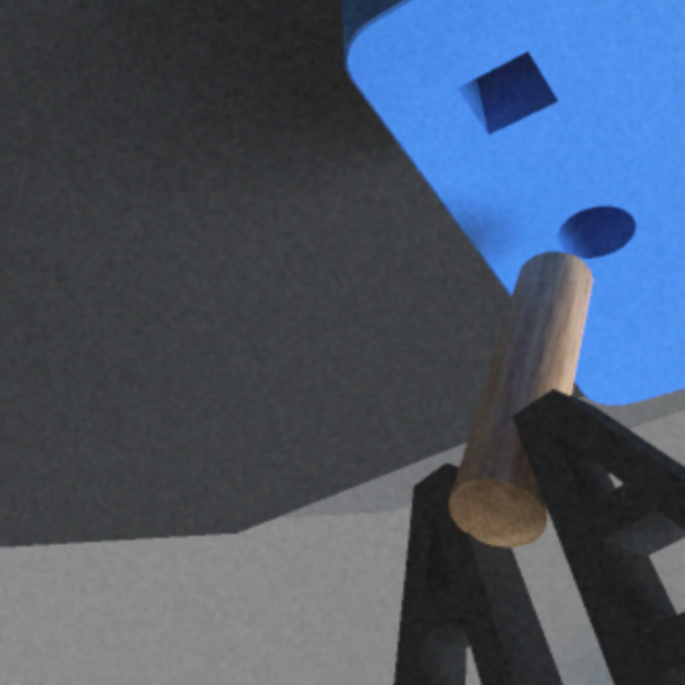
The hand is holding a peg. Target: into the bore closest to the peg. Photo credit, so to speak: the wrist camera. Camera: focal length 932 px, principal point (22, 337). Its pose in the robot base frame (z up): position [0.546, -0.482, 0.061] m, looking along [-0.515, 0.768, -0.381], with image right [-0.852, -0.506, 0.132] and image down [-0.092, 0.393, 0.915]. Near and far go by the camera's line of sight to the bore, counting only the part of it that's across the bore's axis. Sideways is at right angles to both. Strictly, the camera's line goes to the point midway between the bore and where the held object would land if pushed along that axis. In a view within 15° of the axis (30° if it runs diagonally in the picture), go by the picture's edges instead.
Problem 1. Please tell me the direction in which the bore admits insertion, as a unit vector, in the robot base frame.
[-0.45, 0.12, -0.88]

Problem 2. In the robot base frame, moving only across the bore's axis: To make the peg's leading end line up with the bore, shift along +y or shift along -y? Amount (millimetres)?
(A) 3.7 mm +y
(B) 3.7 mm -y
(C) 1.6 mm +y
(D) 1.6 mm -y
B

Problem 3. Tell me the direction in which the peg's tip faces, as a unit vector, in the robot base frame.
[-0.74, 0.06, -0.68]

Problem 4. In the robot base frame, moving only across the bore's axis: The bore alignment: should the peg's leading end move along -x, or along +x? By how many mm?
3.7 mm -x

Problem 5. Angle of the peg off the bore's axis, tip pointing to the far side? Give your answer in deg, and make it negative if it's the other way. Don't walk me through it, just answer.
17

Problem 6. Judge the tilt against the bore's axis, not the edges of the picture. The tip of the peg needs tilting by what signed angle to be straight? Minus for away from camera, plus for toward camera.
+17°

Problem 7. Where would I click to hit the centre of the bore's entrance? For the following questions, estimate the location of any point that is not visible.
(596, 232)

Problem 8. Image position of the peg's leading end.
(554, 280)

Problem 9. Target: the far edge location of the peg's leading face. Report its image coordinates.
(560, 308)

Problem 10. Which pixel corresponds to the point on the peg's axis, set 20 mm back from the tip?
(529, 382)

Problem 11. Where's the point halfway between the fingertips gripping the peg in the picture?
(497, 447)

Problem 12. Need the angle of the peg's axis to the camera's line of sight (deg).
30

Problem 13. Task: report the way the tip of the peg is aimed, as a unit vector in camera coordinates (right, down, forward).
[0.51, -0.53, 0.68]

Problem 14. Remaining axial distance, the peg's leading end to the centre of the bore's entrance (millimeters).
8.1 mm

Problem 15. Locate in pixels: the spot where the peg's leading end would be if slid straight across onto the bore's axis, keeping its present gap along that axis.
(610, 281)

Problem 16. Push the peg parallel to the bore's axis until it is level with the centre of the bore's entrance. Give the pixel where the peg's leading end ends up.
(542, 232)

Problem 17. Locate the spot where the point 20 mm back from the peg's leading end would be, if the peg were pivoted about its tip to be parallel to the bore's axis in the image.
(589, 423)
